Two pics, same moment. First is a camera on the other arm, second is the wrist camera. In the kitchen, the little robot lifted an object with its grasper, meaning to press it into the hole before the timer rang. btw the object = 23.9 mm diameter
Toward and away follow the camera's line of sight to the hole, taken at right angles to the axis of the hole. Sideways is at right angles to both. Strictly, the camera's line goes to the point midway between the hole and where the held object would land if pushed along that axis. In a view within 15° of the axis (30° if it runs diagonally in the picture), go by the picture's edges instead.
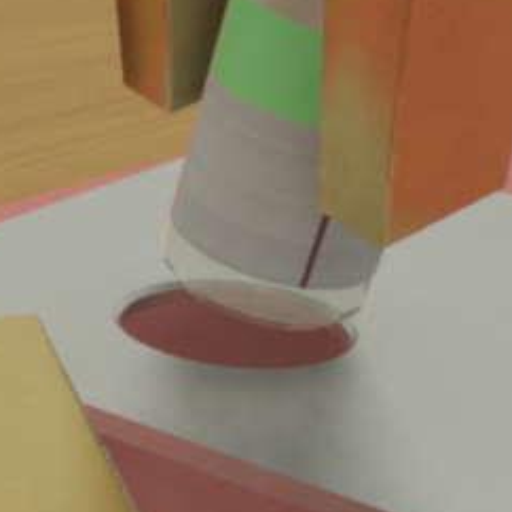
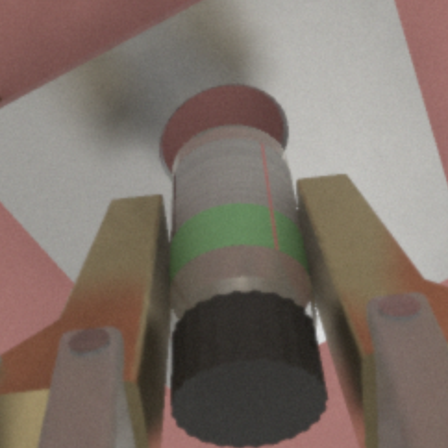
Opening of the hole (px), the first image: (233, 320)
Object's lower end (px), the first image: (257, 284)
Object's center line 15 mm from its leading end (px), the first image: (294, 169)
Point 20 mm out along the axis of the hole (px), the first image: (250, 155)
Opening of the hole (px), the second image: (225, 143)
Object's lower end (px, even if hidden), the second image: (230, 166)
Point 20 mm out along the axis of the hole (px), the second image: (252, 200)
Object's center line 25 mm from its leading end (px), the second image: (237, 253)
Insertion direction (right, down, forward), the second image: [-0.25, -0.55, 0.80]
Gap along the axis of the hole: 0.4 cm
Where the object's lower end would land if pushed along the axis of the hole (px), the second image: (225, 155)
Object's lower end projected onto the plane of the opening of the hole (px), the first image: (254, 316)
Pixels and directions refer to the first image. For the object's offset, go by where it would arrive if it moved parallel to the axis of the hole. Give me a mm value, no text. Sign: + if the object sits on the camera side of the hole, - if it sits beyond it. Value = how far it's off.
-2
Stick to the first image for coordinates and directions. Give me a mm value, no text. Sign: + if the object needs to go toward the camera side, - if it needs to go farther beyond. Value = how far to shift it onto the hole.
2
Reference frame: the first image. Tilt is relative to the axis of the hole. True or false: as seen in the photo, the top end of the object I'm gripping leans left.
False
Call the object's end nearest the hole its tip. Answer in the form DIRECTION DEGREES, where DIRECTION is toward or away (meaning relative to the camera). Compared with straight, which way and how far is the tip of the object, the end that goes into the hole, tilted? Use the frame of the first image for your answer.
away 7
